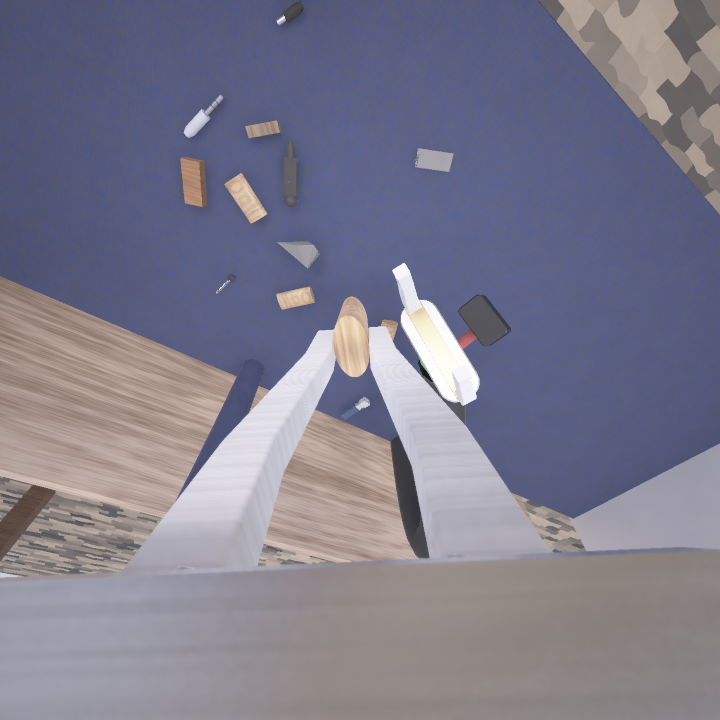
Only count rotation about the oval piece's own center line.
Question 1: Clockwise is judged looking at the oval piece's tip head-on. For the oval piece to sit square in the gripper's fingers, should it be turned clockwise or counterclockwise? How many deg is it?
counterclockwise, 5°
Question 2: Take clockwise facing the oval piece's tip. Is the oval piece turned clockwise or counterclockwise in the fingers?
clockwise
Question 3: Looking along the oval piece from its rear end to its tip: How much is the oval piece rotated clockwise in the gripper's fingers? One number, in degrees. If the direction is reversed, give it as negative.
-5
